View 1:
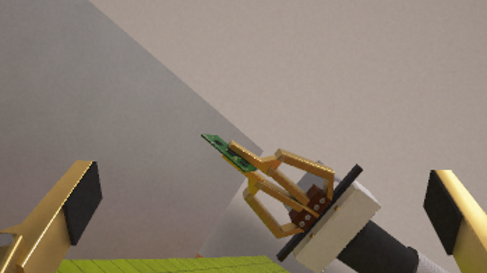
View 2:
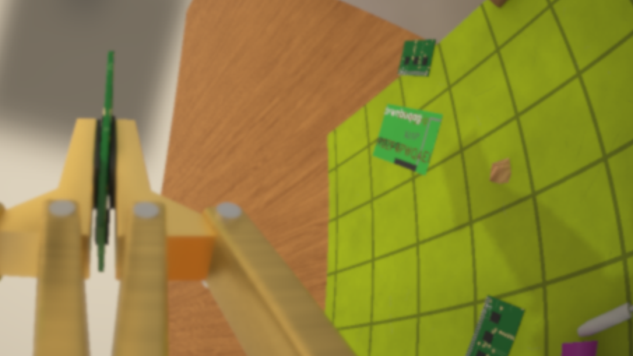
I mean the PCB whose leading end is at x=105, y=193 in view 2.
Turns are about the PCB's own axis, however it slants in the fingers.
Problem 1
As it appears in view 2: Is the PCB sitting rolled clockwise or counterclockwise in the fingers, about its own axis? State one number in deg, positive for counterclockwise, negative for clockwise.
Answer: -1.9
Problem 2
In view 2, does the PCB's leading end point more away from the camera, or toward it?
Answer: away
